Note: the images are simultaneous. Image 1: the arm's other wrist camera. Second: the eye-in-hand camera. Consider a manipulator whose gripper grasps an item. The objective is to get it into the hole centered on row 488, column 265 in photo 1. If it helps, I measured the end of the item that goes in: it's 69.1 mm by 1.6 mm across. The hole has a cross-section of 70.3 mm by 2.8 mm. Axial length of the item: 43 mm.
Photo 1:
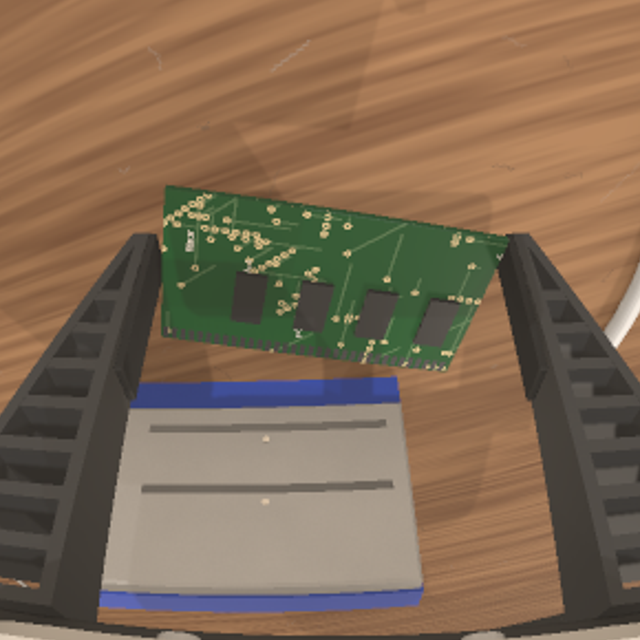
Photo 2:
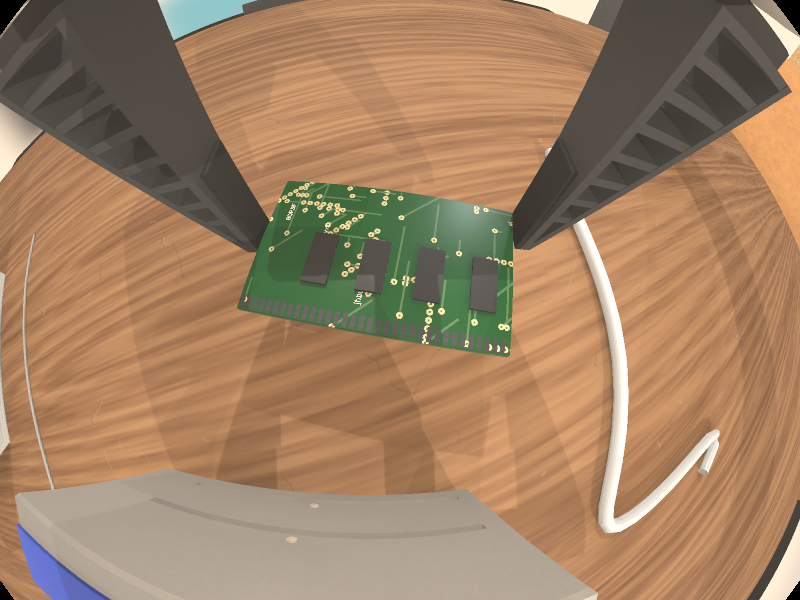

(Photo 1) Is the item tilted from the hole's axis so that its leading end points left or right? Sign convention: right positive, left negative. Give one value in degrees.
-11
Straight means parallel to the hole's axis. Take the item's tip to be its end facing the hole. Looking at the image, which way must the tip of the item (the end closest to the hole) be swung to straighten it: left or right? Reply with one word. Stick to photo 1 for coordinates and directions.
right
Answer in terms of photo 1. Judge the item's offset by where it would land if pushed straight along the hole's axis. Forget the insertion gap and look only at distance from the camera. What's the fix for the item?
Move it toward the camera.
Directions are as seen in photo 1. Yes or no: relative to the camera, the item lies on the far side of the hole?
Yes
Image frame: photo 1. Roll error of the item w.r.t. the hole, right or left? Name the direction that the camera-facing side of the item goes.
left
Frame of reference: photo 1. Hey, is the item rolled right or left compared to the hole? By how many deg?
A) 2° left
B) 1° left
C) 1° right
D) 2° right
A
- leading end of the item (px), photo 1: (306, 354)
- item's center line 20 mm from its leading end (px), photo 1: (321, 294)
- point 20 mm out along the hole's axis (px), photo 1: (259, 452)
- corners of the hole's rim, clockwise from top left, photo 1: (142, 484), (391, 479), (392, 488), (141, 492)
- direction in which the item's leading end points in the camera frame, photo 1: [-0.19, 0.71, 0.68]
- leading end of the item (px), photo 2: (365, 334)
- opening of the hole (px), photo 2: (297, 532)
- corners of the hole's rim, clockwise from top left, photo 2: (149, 500), (156, 497), (480, 523), (485, 528)
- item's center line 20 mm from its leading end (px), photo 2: (381, 258)
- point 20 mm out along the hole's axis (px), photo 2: (292, 432)
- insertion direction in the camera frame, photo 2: [0.02, 0.95, -0.31]
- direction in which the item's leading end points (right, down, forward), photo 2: [-0.17, 0.93, -0.33]
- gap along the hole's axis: 0.042 m
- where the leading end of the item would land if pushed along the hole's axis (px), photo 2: (368, 511)
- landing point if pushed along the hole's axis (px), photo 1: (311, 445)
